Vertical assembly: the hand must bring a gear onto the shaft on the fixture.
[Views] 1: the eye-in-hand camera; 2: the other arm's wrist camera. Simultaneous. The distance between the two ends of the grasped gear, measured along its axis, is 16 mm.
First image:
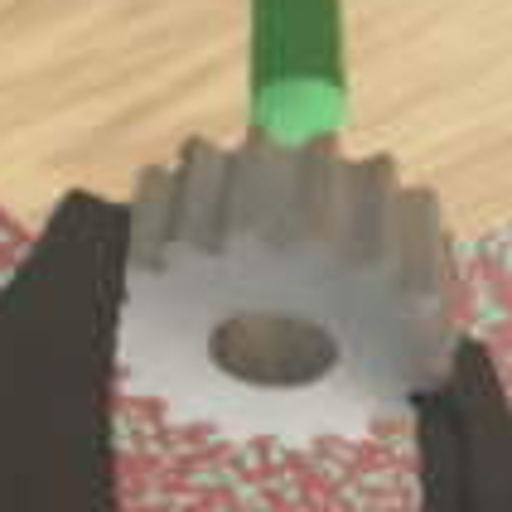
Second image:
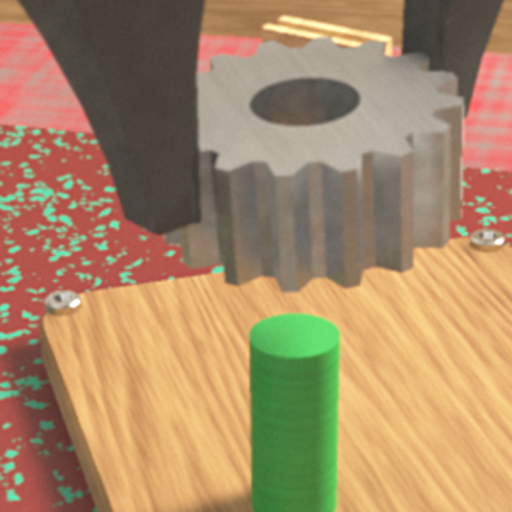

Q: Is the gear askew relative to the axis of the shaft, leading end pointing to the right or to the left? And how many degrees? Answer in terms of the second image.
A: right, 3 deg
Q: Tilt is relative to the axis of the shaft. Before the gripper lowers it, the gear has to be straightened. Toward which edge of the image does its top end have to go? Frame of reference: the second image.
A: Right
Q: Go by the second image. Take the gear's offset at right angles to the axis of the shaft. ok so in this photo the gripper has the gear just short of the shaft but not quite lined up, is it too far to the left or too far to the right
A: too far to the right
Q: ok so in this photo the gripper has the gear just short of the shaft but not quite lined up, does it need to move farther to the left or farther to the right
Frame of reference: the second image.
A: farther to the left
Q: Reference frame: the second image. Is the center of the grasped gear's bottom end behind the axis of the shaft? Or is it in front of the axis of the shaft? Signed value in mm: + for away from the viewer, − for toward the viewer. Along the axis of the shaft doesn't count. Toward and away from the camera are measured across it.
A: -2.6
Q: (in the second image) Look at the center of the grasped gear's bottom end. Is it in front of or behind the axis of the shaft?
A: in front
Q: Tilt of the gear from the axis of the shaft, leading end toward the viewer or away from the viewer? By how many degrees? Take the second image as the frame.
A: away, 4 deg
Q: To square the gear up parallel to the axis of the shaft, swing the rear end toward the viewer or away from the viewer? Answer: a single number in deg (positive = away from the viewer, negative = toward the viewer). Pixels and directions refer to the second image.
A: 4
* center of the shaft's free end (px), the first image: [298, 115]
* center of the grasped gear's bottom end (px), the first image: [283, 246]
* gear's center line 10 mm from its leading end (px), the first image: [276, 311]
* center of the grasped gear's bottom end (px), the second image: [310, 213]
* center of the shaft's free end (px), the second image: [294, 334]
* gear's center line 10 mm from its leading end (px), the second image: [306, 143]
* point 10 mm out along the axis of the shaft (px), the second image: [294, 269]
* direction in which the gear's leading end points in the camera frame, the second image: [0.09, 0.79, 0.61]
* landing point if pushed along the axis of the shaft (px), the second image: [309, 344]
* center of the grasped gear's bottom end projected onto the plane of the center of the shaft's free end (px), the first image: [282, 131]
